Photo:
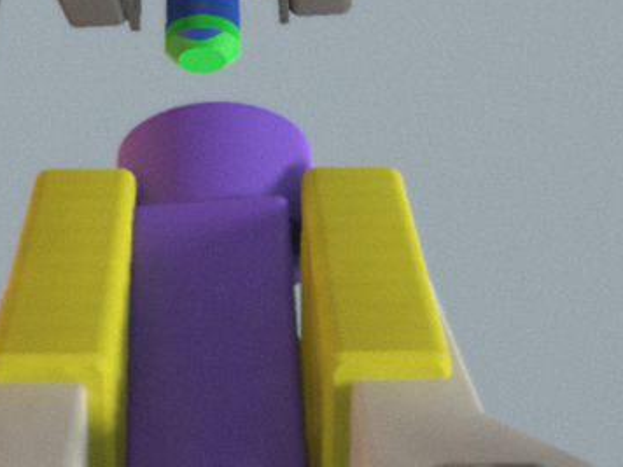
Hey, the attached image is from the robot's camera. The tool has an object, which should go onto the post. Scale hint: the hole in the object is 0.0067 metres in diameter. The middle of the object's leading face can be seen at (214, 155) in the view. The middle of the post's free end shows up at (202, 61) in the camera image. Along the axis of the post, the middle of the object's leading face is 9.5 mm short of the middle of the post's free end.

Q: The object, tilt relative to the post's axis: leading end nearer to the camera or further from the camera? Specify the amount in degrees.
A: further, 4°
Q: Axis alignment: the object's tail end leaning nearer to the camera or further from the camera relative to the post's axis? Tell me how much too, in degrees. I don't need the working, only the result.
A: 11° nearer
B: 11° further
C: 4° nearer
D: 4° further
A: C
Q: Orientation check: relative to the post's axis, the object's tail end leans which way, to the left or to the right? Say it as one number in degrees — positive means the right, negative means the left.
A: +1
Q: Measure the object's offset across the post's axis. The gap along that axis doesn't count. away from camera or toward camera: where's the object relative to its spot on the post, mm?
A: toward camera, 1.6 mm
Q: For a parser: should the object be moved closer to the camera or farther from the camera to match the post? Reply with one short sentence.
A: It should be moved farther from the camera.
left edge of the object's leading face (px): (117, 157)
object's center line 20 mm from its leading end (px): (221, 413)
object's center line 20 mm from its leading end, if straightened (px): (214, 421)
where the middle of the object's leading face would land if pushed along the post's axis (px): (213, 50)
